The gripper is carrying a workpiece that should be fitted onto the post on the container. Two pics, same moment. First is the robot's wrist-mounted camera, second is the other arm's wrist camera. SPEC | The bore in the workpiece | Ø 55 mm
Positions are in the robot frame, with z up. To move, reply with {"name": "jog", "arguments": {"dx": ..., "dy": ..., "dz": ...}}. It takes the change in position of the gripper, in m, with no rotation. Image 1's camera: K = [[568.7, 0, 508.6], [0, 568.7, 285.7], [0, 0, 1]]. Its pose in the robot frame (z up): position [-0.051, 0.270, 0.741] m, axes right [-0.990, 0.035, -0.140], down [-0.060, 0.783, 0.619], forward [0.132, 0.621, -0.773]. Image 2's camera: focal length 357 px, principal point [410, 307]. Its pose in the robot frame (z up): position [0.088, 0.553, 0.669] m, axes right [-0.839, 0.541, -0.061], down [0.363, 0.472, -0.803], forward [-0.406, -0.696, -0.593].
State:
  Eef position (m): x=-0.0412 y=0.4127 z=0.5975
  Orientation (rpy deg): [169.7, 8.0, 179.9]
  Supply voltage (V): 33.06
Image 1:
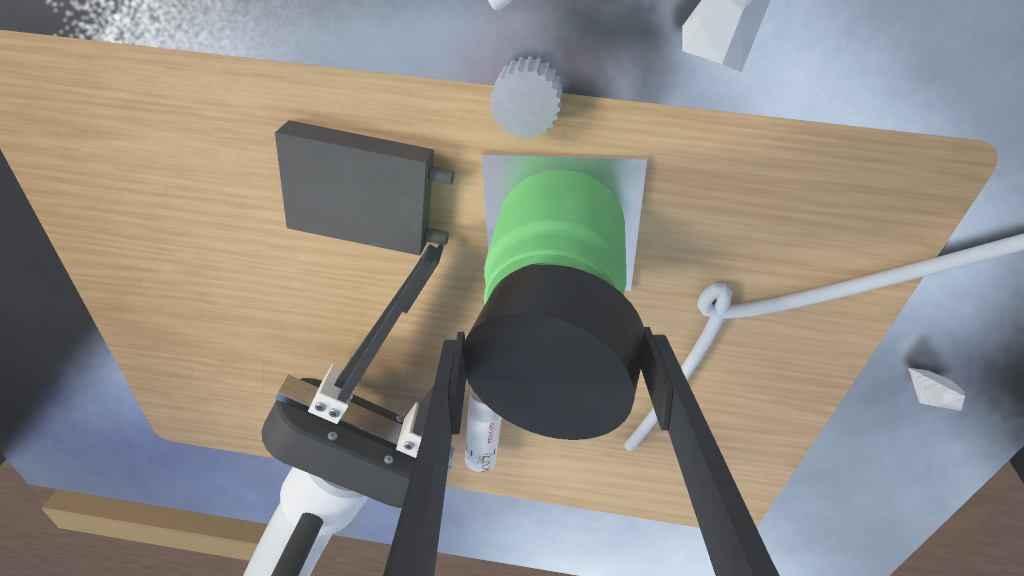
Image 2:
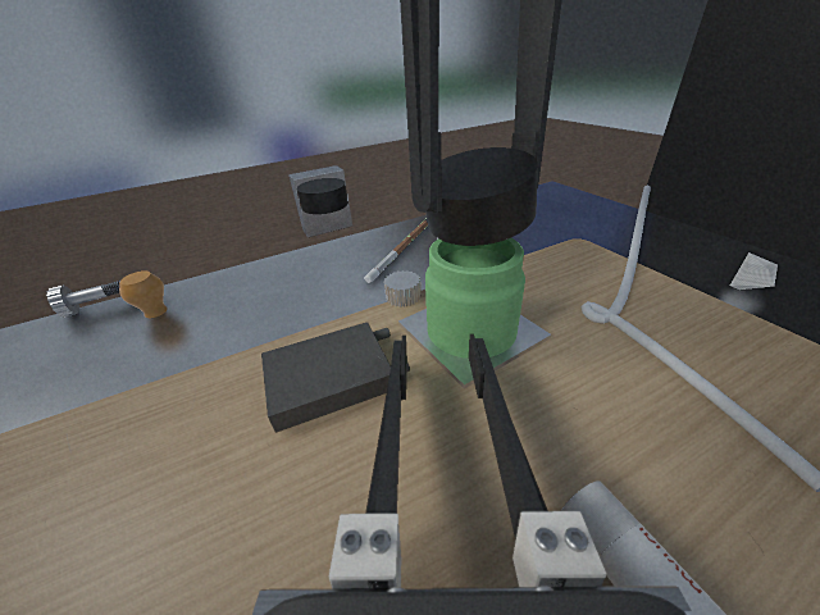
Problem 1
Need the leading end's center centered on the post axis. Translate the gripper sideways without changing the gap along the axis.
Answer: {"name": "jog", "arguments": {"dx": 0.0060, "dy": 0.0041, "dz": 0.0000}}
